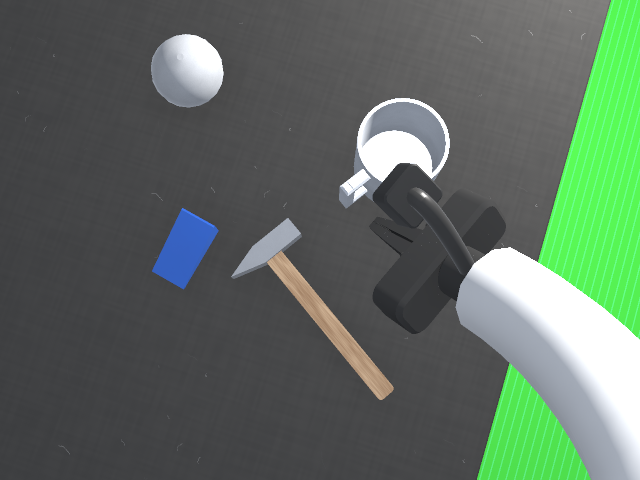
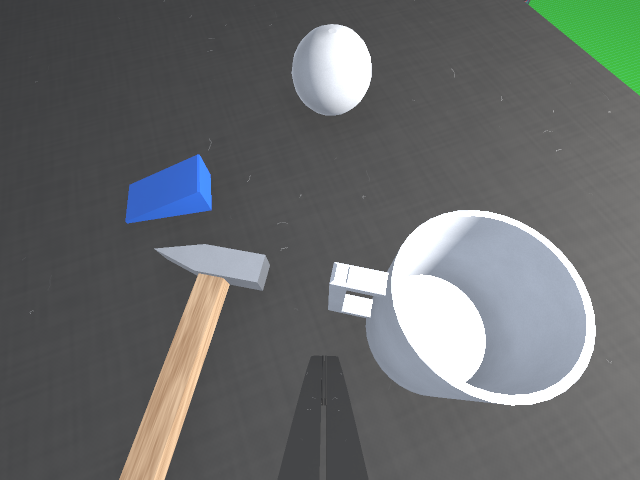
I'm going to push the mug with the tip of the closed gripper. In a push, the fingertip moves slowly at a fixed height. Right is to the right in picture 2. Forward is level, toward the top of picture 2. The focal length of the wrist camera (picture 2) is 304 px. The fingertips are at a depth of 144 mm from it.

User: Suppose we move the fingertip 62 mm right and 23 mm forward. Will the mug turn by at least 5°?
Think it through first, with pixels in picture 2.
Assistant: The push goes from (324, 358) to (446, 308).
In picture 2, it goes mostly right.
The center of mass is at (435, 316). Projected to the push's height, it's at (456, 303).
The push's line passes through the center of mass.
Pushing right, through the center of mass, slides it with almost no turn.
Answer: No

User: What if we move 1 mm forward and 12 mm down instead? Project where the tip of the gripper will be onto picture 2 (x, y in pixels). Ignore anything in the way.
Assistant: (324, 357)

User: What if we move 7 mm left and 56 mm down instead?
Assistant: (313, 365)
